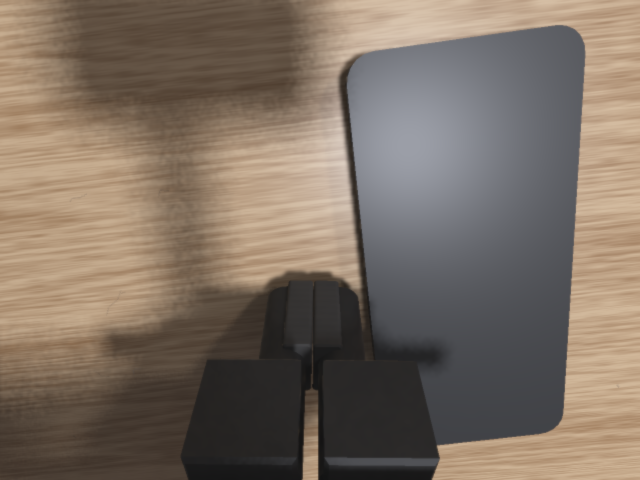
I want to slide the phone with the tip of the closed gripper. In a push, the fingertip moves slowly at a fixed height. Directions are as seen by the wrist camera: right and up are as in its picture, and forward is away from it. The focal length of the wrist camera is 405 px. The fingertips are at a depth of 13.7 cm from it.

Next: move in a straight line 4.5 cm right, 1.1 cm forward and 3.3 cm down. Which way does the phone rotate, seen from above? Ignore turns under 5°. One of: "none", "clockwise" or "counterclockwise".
counterclockwise
